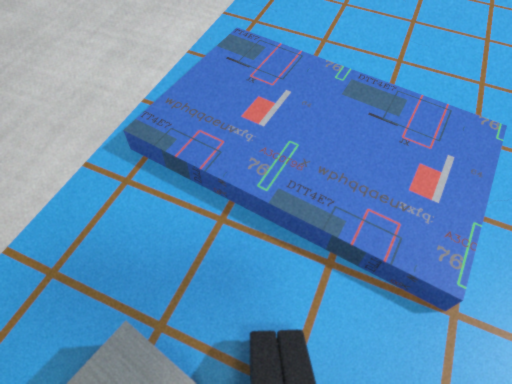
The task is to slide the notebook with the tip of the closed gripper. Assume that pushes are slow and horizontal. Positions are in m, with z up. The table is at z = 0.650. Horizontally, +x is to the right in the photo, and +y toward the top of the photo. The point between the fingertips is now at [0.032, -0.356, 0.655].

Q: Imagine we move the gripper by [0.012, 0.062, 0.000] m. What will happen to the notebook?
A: It slides along with almost no turn.
